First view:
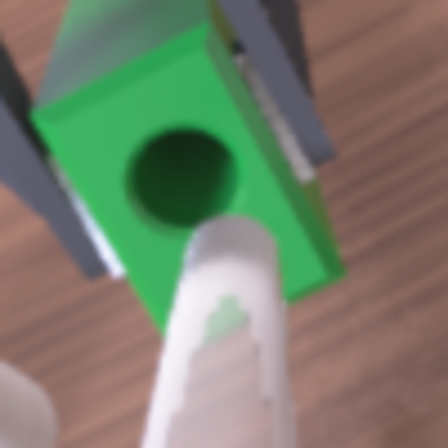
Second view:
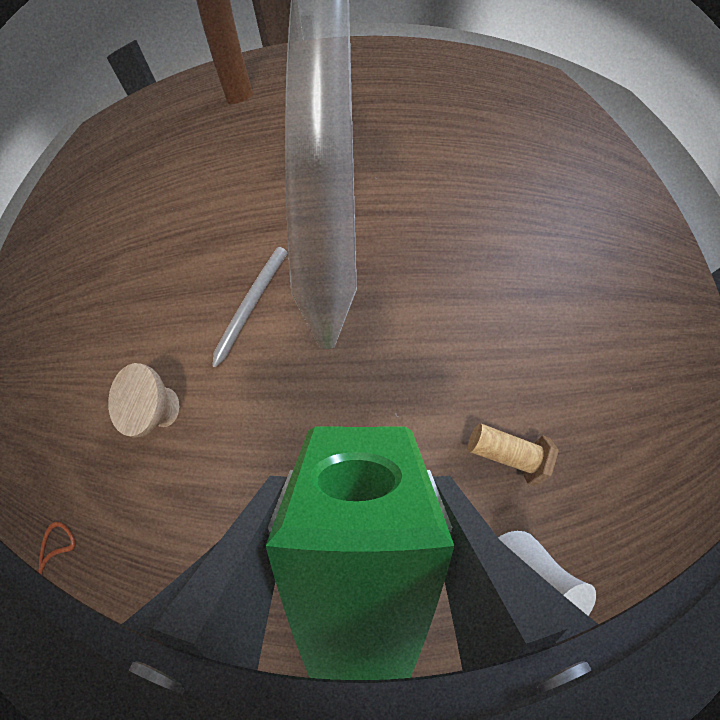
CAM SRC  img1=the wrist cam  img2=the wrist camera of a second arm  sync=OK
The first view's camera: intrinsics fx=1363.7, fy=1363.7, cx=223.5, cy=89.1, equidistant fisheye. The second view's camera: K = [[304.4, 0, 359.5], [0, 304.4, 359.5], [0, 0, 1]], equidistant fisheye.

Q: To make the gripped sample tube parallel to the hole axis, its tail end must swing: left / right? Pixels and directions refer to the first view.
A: Right
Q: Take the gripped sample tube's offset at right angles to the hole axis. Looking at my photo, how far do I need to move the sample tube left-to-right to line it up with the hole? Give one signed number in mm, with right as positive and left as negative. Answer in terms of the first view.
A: -4.9 mm
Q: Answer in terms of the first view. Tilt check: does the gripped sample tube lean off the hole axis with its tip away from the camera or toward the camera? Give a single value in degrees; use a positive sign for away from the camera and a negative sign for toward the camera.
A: 10
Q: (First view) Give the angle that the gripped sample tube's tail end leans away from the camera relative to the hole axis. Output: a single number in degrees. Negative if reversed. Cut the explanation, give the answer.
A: -10
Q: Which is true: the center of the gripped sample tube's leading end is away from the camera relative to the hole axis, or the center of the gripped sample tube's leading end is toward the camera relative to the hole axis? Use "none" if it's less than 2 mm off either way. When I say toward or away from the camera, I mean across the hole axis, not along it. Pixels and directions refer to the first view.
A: none
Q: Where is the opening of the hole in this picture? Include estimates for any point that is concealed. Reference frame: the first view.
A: [186, 181]
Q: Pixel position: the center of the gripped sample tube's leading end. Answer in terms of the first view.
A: [233, 243]
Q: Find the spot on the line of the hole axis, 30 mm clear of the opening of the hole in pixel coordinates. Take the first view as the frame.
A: [190, 276]
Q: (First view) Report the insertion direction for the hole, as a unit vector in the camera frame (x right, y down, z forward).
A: [-0.04, -0.27, 0.96]
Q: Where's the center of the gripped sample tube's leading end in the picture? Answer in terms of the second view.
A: [327, 346]
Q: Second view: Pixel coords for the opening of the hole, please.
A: [356, 473]
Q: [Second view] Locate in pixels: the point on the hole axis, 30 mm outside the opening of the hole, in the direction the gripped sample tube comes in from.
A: [355, 293]
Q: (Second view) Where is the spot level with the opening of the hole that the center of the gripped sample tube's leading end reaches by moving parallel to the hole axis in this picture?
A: [331, 467]
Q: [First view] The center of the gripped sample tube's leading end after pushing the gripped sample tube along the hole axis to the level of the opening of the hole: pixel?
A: [225, 178]
